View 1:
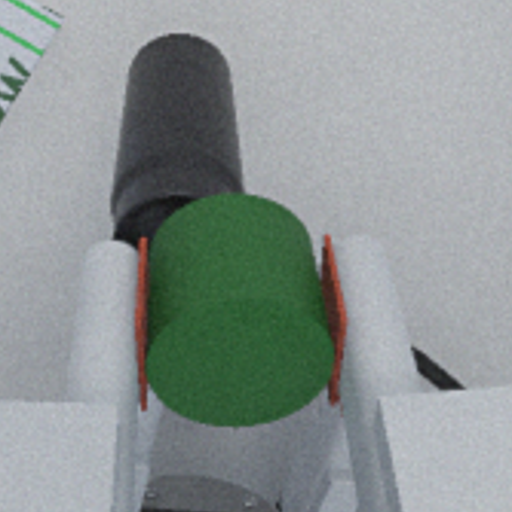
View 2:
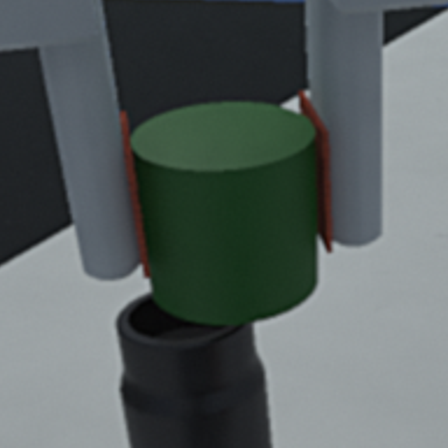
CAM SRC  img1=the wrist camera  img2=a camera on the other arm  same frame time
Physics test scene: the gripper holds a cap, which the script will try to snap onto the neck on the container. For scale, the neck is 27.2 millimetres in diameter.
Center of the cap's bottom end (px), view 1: (231, 258)
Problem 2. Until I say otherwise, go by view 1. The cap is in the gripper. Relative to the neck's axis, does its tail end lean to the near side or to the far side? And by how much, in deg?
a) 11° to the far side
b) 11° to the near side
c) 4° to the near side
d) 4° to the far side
d
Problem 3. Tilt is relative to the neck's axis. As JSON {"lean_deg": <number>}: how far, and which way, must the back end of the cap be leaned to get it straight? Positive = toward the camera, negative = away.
{"lean_deg": 4}
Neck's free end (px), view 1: (177, 248)
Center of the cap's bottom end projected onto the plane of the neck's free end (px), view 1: (230, 244)
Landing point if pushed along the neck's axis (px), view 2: (237, 303)
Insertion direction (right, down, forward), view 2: [0.06, 0.87, 0.49]
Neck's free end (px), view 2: (183, 312)
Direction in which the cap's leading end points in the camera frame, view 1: [0.00, -0.46, 0.89]
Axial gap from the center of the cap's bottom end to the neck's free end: 5.0 mm
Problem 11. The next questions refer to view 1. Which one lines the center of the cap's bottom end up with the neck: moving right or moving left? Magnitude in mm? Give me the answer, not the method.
Left, 10.8 mm
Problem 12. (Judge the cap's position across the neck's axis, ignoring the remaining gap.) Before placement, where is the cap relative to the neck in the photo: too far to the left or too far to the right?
It's too far to the right.
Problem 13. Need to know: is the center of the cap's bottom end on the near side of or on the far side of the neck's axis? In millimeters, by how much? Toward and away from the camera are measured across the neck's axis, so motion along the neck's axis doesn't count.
Near side, 0.5 mm
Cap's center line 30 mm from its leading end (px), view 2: (223, 136)
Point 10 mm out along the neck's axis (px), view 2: (177, 266)
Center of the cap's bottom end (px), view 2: (235, 281)
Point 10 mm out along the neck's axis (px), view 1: (177, 277)
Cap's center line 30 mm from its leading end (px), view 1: (240, 365)
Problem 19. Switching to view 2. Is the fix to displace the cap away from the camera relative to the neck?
No
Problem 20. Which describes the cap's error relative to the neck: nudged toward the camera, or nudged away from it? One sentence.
It's nudged away from the camera.
